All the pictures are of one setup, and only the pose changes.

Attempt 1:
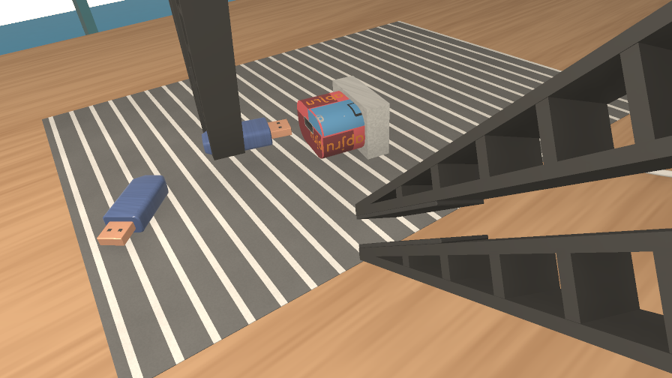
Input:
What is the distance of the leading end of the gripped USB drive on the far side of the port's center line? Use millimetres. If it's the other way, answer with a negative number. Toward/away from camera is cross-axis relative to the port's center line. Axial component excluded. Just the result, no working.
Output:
3.5

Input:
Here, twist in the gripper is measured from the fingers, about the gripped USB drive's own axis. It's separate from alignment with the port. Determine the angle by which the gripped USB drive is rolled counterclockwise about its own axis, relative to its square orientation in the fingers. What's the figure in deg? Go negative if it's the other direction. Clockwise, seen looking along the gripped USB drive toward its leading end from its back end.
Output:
0

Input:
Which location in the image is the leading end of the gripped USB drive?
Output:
x=289, y=126

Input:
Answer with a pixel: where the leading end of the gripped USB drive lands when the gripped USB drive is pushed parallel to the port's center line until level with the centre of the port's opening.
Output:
x=306, y=122

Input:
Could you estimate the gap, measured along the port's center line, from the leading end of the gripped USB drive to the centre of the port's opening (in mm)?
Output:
10.4 mm

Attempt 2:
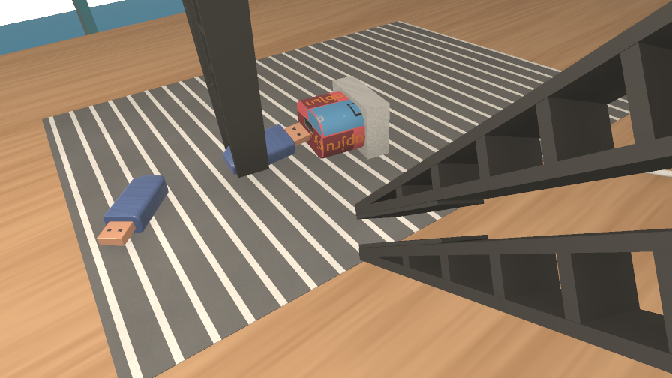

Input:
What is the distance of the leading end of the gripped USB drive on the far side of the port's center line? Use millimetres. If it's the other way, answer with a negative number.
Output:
2.7

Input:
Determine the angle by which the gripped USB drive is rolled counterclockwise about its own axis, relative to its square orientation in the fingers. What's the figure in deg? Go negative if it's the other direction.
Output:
-17

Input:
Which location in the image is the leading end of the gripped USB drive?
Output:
x=305, y=130

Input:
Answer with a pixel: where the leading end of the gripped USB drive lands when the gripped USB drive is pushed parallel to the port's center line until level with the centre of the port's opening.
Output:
x=308, y=129

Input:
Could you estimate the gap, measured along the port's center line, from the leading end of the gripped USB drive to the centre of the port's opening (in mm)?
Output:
2.3 mm

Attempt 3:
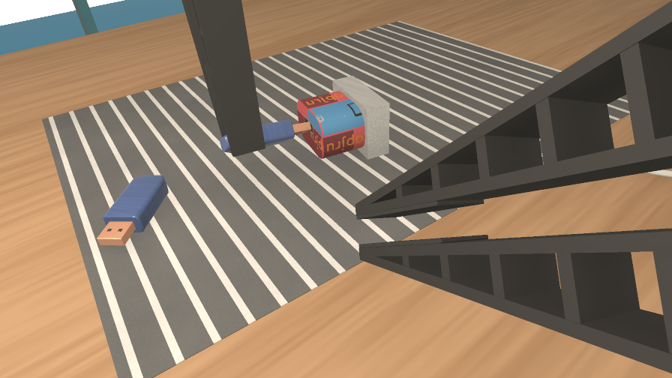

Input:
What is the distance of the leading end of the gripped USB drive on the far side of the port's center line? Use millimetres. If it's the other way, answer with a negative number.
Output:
-2.2

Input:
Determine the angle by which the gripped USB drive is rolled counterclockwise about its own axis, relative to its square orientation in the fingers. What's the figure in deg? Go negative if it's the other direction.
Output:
26

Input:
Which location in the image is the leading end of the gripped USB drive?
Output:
x=306, y=127

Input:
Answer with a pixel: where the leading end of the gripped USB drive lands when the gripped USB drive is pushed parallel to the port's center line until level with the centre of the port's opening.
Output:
x=310, y=126

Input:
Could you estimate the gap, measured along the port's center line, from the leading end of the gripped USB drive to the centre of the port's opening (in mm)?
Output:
2.2 mm

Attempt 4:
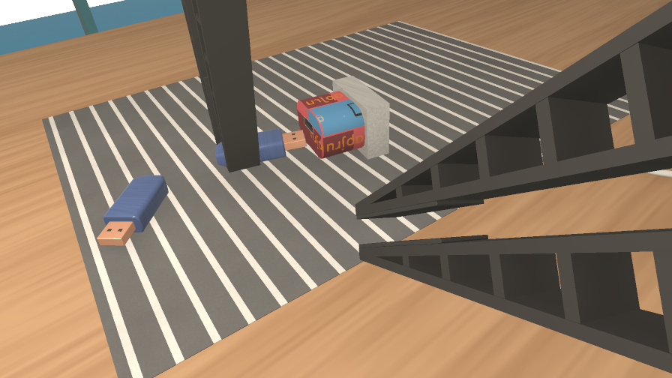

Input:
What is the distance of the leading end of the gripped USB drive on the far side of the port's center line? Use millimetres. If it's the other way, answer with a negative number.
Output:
-8.2

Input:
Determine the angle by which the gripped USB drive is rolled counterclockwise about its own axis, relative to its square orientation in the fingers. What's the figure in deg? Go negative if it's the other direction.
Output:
0

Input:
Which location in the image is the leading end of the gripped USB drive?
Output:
x=304, y=137

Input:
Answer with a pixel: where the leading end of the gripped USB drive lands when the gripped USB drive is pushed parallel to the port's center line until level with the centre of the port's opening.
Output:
x=315, y=135

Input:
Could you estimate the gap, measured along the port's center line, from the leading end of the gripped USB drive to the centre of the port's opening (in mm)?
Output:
6.5 mm

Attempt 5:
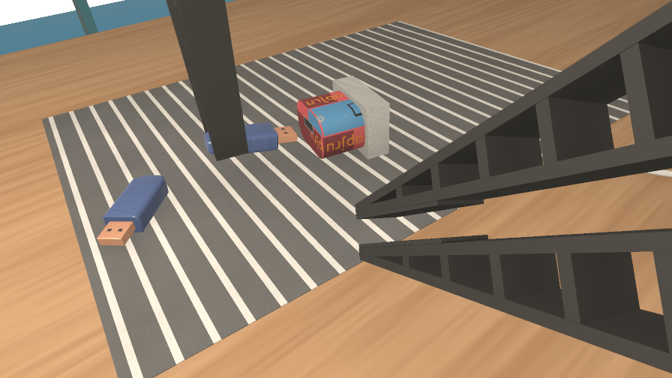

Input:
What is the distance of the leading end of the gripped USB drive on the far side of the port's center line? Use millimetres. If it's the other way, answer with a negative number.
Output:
0.4

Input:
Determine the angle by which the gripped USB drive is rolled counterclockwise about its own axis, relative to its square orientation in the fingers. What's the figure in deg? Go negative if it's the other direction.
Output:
0

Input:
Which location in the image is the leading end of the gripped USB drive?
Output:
x=293, y=133

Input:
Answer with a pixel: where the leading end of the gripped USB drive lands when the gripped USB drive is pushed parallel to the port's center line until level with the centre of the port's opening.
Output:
x=309, y=129

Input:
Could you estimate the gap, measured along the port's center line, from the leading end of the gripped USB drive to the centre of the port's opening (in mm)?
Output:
9.7 mm

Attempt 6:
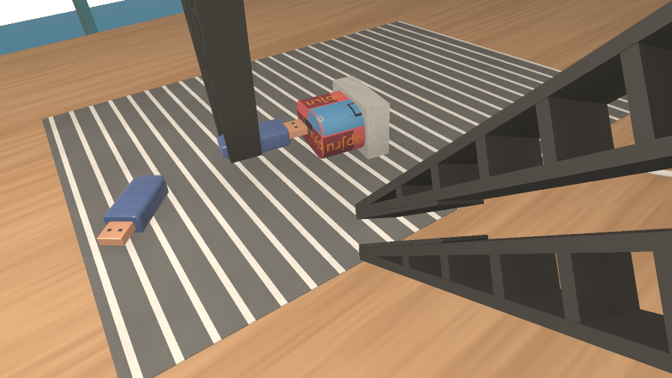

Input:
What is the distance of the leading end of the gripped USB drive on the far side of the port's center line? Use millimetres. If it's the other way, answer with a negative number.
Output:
0.0

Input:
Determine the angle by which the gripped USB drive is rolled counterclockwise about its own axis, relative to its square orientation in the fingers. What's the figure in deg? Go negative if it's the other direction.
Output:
0

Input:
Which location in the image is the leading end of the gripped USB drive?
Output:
x=304, y=126

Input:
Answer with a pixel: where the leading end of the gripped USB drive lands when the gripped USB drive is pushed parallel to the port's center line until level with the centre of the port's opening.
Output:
x=308, y=125

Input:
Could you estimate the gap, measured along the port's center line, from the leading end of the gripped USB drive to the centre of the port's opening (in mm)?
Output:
2.8 mm

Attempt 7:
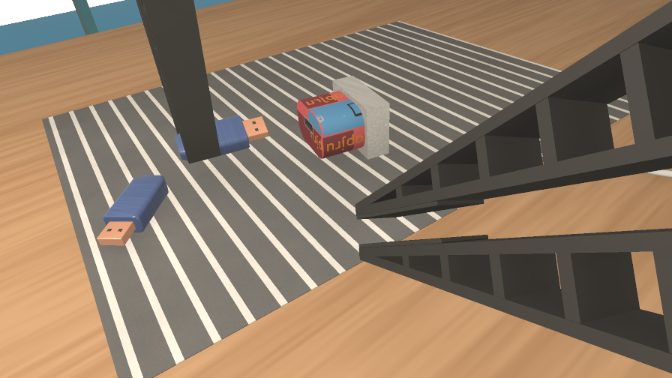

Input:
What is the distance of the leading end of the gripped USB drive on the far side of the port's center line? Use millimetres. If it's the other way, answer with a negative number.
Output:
5.2

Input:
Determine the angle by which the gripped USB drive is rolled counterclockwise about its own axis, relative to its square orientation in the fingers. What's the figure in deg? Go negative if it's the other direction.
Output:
-24

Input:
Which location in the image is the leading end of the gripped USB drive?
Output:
x=265, y=126

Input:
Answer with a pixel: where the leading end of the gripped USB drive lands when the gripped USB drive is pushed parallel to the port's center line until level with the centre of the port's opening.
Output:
x=303, y=116

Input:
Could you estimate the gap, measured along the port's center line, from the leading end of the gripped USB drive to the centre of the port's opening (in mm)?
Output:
23.5 mm
